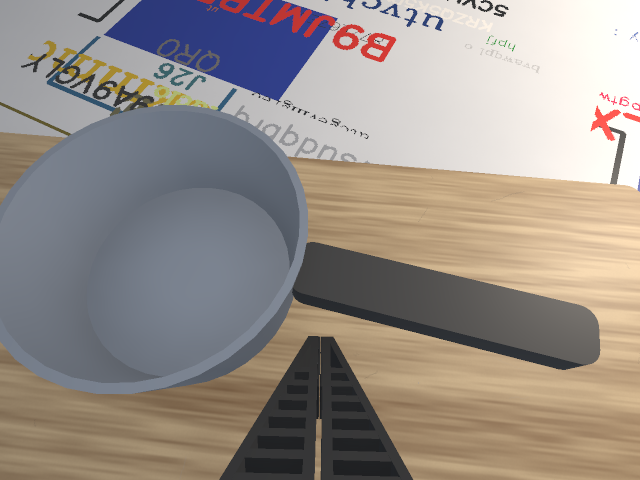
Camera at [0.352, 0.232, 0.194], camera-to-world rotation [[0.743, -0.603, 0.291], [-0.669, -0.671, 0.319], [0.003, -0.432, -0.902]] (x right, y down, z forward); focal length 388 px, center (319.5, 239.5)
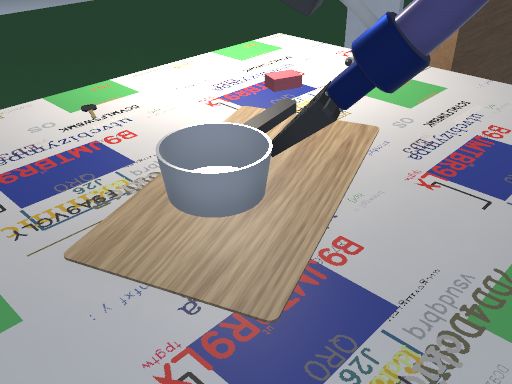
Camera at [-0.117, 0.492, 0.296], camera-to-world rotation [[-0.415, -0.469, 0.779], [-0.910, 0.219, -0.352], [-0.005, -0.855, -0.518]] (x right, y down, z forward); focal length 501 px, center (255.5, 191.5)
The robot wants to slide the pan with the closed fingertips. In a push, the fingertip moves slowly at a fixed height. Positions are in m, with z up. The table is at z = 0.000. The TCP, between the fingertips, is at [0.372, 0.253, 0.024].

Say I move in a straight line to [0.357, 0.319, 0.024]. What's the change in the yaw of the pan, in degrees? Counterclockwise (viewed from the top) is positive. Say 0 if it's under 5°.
0

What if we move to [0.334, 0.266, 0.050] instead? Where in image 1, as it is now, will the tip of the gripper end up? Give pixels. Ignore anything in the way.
[214, 384]

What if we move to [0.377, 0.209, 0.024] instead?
[404, 426]
